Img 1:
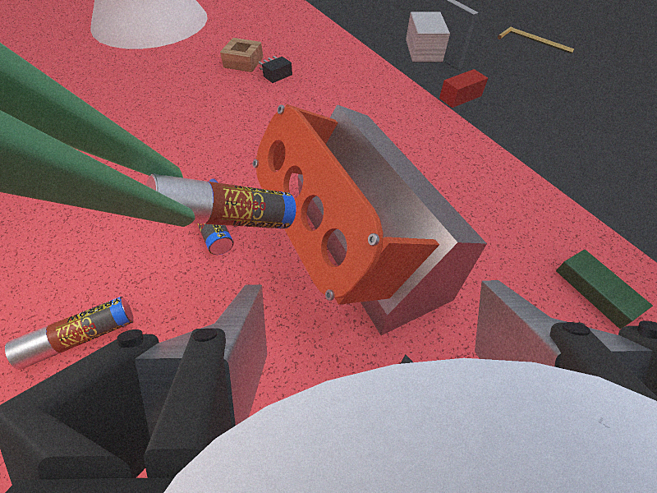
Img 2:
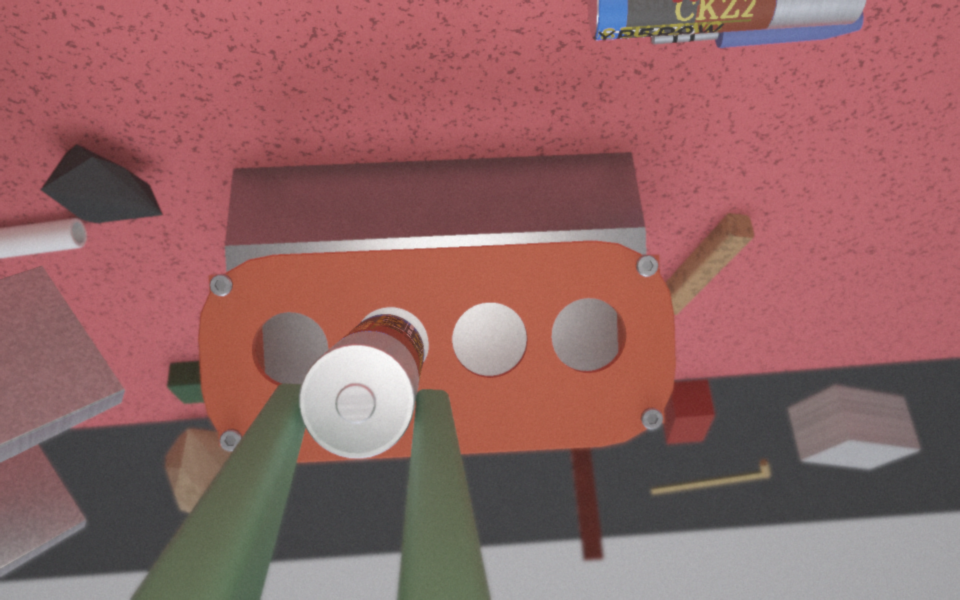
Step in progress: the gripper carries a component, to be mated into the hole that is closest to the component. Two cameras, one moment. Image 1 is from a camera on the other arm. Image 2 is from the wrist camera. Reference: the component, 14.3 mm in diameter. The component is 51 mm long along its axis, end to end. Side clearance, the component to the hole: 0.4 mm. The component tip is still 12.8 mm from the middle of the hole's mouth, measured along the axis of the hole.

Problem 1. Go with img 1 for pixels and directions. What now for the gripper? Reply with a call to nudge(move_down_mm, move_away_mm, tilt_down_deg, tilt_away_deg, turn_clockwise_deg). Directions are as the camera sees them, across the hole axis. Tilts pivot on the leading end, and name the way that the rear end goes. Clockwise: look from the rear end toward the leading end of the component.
nudge(-0.1, -0.1, 0, 0, 0)
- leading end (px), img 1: (286, 210)
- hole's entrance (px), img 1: (311, 213)
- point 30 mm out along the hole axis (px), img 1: (246, 206)
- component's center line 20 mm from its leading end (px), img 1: (239, 206)
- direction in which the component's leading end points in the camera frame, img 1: [0.76, 0.02, 0.65]
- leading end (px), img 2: (385, 352)
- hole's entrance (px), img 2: (390, 345)
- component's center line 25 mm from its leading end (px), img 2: (373, 372)
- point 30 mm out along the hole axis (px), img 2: (377, 366)
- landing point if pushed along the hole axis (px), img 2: (390, 344)
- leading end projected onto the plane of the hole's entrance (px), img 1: (311, 213)
